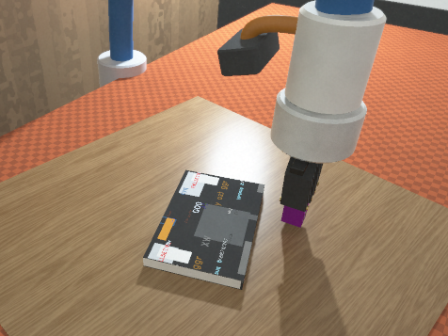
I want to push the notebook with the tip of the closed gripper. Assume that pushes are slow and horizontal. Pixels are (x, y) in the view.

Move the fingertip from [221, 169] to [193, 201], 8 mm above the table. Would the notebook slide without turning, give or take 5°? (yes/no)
no
